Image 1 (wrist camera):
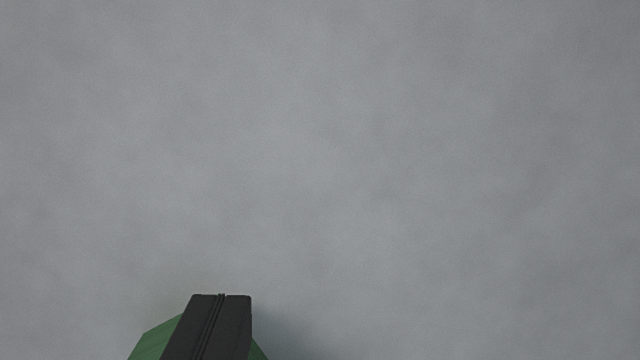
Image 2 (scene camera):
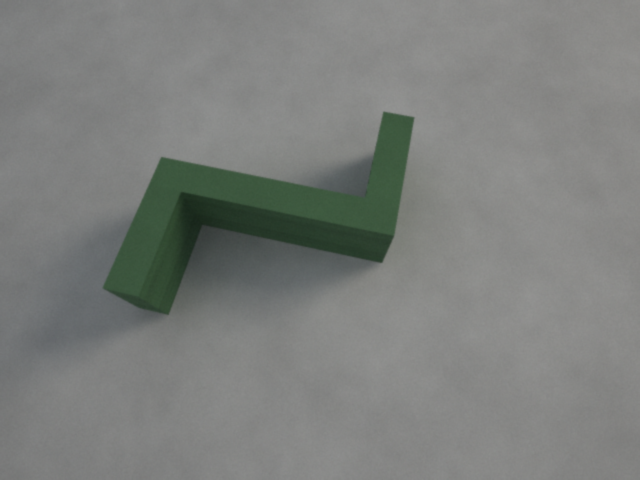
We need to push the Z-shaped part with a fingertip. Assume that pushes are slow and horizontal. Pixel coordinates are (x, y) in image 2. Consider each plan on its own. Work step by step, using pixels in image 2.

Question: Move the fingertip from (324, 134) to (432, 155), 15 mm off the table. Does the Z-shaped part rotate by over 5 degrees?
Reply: Center of mass: (276, 212)
Looking along the push, its line passes 51 mm left of the center of mass.
Pushing on the left turns it clockwise.
Answer: Yes

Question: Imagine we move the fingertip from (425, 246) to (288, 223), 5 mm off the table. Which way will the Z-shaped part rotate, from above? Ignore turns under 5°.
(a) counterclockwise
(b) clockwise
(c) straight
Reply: Center of mass: (276, 212)
Looking along the push, its line passes 1 mm right of the center of mass.
That leaves almost no lever to turn it.
Answer: c
